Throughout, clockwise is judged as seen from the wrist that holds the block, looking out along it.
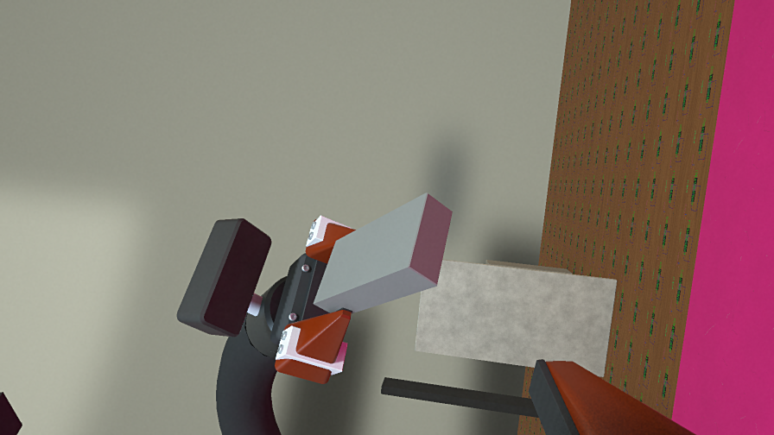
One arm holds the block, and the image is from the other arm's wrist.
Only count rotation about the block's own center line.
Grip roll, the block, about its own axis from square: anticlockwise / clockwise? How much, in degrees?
anticlockwise, 6.5 degrees
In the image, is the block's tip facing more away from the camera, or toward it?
toward
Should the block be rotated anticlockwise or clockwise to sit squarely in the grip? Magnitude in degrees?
clockwise, 6.5 degrees
